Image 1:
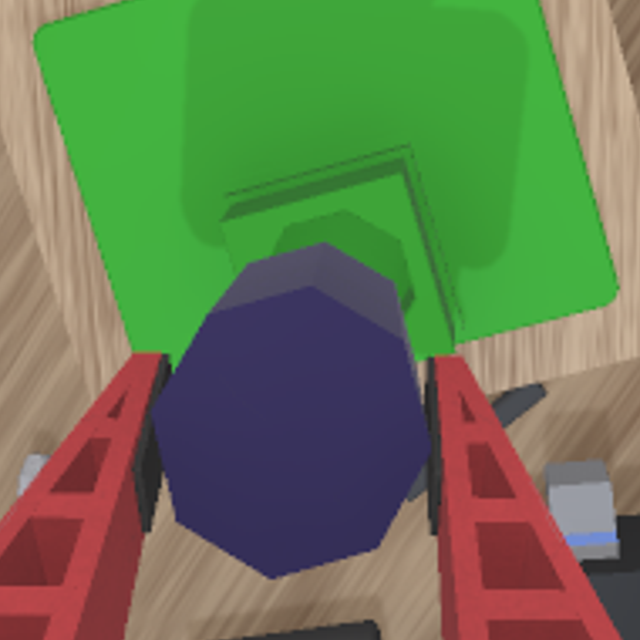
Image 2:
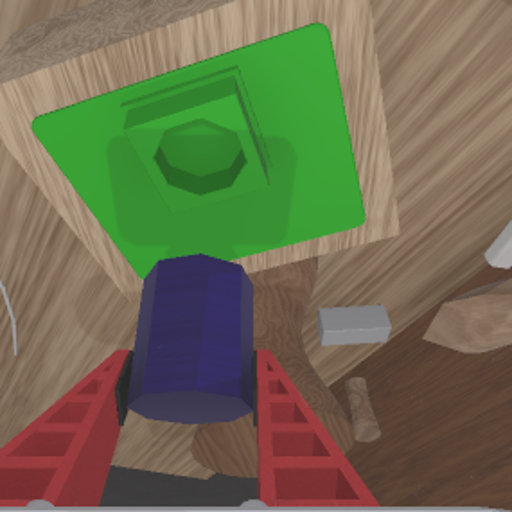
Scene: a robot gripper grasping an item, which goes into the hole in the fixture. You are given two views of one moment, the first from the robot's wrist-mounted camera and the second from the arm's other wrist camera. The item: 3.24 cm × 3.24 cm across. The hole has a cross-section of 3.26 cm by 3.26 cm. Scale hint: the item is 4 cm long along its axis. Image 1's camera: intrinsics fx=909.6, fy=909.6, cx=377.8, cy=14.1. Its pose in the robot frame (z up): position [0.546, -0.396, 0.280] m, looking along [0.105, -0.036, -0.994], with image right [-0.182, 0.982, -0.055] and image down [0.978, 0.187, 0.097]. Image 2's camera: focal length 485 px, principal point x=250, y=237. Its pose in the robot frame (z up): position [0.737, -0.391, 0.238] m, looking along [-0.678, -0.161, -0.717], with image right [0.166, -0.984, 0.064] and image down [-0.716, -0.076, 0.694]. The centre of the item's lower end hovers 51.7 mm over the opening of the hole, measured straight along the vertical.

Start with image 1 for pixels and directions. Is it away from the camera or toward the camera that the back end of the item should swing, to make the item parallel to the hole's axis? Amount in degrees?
12° away
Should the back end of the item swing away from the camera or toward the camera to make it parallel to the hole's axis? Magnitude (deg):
12° away
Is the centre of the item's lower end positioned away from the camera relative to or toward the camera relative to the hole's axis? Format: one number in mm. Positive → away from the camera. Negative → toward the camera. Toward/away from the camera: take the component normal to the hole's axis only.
-10.8
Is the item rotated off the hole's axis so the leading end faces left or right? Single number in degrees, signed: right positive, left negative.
-1
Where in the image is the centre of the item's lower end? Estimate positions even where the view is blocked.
x=311, y=348
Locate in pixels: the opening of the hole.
x=337, y=288
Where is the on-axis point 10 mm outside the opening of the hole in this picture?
x=332, y=307
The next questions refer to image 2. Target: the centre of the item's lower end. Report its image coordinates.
x=199, y=282
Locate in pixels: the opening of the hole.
x=200, y=160
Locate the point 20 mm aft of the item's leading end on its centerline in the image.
x=195, y=341
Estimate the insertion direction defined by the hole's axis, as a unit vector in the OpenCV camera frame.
[-0.06, -0.69, 0.72]
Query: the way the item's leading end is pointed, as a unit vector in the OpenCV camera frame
[0.00, -0.83, 0.56]
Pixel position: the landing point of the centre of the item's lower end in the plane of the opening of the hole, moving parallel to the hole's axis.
x=200, y=183
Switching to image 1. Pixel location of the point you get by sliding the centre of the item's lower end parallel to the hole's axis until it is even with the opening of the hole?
x=340, y=241
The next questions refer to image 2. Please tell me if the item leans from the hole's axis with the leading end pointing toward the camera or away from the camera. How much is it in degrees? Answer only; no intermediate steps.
12° toward
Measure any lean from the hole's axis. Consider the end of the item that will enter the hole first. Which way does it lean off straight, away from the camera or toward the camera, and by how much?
Toward the camera, 12°
